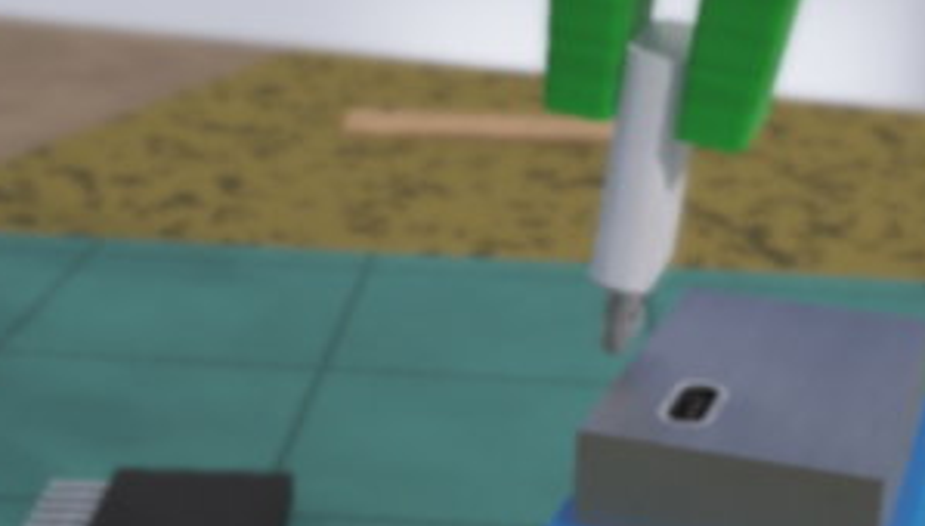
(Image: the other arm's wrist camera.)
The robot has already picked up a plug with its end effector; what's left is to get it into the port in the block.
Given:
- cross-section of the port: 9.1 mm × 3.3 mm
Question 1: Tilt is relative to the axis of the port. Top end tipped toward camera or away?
toward

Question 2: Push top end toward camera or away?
away

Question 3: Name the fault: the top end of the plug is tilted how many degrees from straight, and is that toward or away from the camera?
7 degrees toward the camera

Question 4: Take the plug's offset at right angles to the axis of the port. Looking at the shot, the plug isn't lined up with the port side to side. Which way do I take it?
Right

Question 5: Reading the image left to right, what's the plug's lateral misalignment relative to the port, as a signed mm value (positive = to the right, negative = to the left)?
-7.0 mm

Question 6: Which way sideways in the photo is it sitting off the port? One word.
left

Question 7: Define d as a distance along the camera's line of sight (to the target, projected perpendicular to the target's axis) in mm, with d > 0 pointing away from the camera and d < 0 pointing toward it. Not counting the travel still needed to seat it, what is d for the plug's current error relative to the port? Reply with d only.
10.3

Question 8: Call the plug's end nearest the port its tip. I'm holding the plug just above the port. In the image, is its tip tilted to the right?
No

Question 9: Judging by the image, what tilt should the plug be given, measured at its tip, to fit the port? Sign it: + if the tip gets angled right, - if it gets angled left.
6°
